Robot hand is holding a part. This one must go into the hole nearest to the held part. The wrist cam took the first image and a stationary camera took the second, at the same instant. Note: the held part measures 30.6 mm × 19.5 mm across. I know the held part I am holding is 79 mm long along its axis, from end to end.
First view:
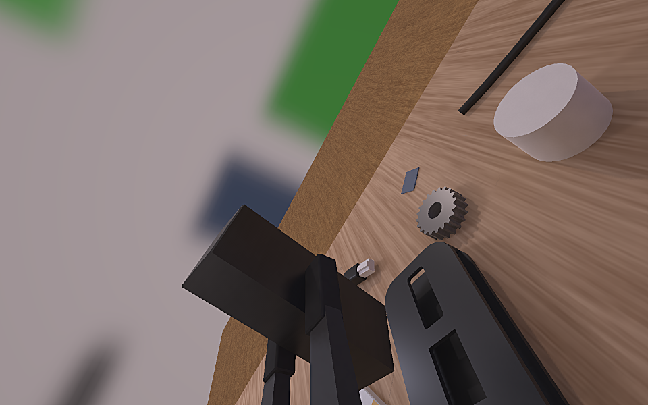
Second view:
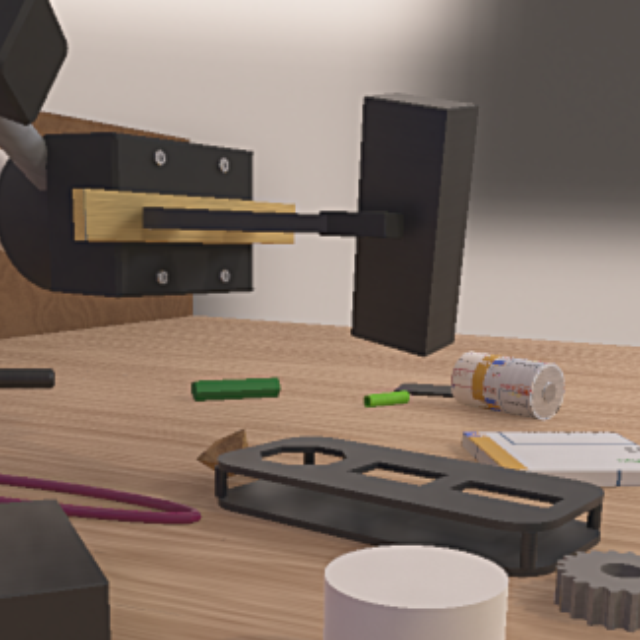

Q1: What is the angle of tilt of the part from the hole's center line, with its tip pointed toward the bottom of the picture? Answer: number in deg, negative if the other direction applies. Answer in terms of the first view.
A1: 13

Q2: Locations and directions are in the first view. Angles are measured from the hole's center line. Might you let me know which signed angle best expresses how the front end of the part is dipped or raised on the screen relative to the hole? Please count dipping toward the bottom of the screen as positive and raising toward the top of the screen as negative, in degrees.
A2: +13°

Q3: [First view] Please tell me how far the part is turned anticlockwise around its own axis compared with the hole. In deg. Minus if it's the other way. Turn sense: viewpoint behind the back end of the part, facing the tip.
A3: 1
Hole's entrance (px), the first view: (453, 369)
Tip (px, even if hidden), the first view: (373, 346)
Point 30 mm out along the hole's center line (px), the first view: (405, 355)
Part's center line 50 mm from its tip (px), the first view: (279, 284)
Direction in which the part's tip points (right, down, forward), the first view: [0.76, 0.60, 0.25]
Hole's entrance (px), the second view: (398, 472)
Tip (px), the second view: (402, 340)
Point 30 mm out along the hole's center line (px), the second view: (401, 390)
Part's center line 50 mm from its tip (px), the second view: (413, 195)
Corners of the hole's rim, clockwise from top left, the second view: (346, 471), (378, 461), (449, 474), (420, 485)
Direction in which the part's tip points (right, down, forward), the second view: [-0.07, 0.89, 0.46]
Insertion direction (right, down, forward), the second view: [-0.03, 0.97, 0.24]
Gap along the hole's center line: 47.7 mm
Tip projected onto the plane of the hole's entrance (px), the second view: (397, 472)
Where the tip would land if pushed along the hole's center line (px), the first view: (454, 370)

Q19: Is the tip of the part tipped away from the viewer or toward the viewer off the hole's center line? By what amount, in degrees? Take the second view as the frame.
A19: Away, 13°

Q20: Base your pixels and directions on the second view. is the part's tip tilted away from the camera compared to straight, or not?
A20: yes
